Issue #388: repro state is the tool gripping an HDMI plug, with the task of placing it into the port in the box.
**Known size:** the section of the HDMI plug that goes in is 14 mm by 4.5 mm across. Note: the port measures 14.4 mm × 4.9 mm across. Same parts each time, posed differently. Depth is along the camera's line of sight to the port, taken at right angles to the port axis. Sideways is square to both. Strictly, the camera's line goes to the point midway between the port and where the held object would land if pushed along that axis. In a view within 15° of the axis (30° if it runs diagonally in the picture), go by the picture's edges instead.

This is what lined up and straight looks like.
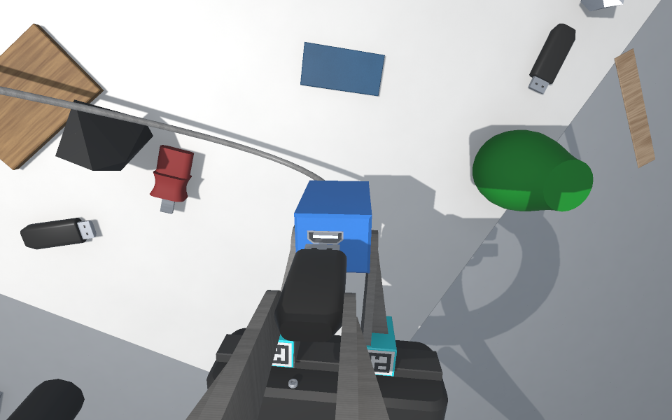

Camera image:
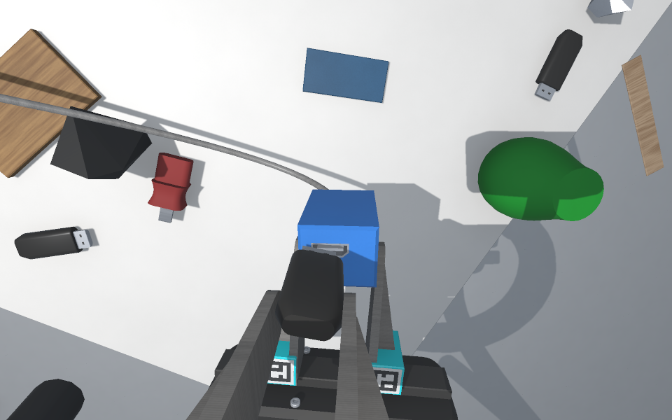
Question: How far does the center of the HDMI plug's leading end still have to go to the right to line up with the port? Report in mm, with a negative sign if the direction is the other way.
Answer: 4.5
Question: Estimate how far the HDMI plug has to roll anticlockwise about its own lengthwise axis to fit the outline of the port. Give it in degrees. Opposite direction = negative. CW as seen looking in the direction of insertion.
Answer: 12
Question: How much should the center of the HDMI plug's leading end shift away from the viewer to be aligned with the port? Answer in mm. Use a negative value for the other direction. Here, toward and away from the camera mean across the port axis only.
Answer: -1.1
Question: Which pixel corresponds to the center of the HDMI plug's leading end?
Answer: (318, 253)
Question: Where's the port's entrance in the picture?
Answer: (330, 250)
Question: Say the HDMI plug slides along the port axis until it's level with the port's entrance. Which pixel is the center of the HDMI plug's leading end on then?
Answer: (319, 250)
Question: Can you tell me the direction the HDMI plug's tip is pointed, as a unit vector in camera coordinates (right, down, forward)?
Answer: [0.01, -0.30, 0.96]

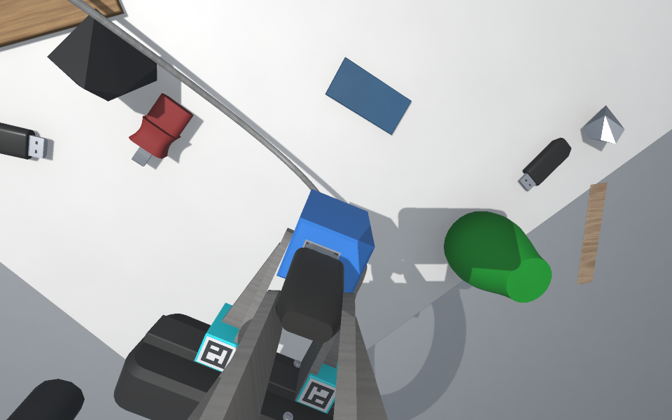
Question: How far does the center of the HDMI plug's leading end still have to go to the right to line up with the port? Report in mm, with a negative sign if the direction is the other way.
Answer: 0.0
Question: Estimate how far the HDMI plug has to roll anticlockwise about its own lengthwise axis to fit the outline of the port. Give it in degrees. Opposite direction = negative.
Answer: 0
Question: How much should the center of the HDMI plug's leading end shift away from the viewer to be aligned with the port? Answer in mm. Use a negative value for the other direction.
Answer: 0.0
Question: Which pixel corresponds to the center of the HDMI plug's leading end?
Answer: (320, 254)
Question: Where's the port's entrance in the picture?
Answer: (320, 252)
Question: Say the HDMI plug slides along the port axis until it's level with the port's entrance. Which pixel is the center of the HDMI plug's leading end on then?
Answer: (320, 252)
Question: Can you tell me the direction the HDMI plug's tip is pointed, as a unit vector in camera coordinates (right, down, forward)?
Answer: [0.03, -0.29, 0.96]

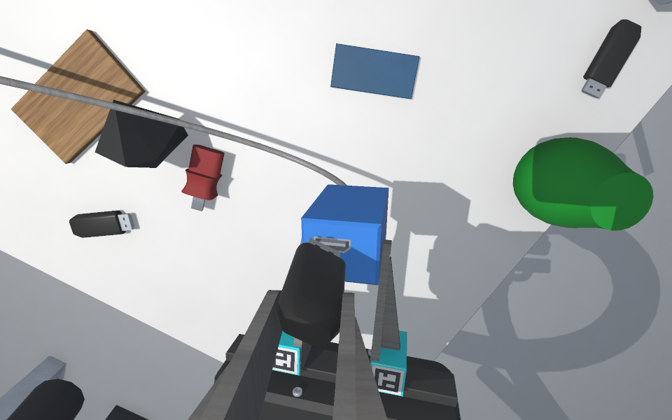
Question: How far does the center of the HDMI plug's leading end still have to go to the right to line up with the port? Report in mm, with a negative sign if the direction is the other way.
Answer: 2.7
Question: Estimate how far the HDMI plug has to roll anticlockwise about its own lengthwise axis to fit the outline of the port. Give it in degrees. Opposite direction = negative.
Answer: 28
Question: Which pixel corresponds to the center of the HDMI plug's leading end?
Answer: (322, 248)
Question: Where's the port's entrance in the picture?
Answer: (332, 245)
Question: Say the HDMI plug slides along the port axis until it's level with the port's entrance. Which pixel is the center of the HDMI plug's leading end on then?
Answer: (325, 243)
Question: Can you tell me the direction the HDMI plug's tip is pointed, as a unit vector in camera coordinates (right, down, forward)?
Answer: [0.06, -0.36, 0.93]

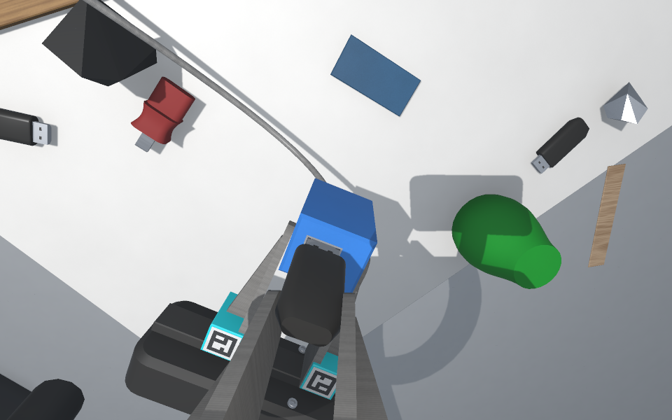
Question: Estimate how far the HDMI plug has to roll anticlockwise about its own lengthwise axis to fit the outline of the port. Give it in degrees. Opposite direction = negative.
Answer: 0
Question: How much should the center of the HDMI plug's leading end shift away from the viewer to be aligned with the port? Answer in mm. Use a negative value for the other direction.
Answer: 0.2
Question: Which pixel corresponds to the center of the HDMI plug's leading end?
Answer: (322, 248)
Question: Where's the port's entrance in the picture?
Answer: (322, 248)
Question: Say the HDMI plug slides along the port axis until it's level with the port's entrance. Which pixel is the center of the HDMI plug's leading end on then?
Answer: (322, 247)
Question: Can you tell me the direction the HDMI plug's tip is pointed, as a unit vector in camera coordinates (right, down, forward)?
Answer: [0.05, -0.36, 0.93]

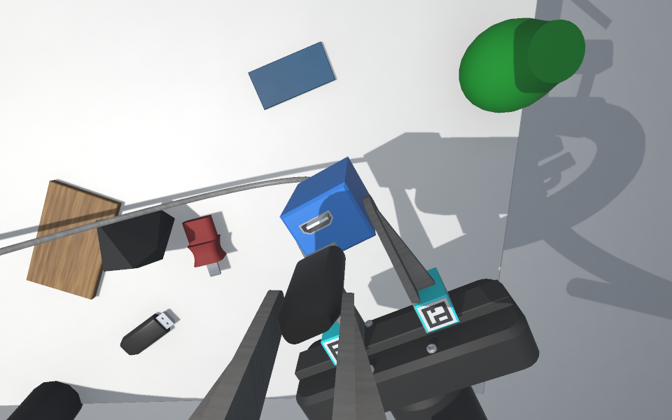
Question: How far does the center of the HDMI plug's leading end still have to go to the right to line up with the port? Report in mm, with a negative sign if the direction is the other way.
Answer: -5.3
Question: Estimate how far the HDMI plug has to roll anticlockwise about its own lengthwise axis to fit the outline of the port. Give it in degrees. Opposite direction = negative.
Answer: 1
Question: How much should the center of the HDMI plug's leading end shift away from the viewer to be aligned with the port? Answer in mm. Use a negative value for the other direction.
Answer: -5.4
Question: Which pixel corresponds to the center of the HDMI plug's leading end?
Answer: (322, 252)
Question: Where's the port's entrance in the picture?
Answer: (317, 223)
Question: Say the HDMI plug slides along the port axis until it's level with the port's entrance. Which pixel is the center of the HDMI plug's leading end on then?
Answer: (325, 237)
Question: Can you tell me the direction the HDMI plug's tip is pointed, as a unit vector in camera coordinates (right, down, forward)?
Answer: [0.06, -0.30, 0.95]

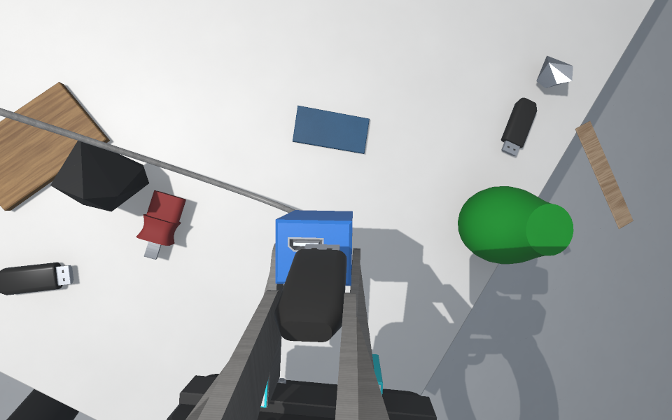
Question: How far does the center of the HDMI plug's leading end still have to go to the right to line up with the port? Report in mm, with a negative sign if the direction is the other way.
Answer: -8.3
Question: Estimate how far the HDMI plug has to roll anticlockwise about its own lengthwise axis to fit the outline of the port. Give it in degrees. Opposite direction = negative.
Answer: 0
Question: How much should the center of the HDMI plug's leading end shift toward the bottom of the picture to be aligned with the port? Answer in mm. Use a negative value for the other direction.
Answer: -0.2
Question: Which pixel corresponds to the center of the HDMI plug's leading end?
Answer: (322, 248)
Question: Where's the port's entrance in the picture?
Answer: (305, 244)
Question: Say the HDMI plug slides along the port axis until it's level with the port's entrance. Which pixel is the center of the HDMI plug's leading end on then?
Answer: (324, 245)
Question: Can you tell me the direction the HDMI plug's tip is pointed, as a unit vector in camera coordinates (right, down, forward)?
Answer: [0.06, -0.36, 0.93]

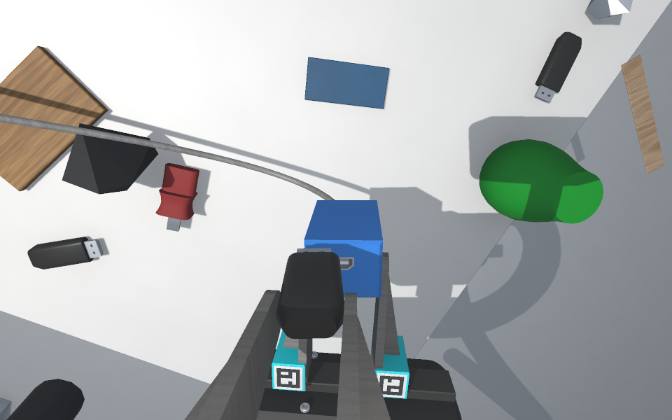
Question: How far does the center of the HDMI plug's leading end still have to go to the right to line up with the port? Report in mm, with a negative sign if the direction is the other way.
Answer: 9.8
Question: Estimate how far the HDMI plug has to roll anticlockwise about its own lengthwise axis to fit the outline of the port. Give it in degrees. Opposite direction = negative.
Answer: 1
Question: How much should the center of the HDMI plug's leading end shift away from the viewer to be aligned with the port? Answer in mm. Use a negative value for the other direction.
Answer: 6.3
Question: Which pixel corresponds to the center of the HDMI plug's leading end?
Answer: (314, 253)
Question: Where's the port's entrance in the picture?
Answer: (335, 263)
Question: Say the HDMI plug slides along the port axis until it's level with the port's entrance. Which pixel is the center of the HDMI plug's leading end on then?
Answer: (315, 246)
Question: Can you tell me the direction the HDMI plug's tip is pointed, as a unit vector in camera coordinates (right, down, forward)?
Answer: [-0.04, -0.30, 0.95]
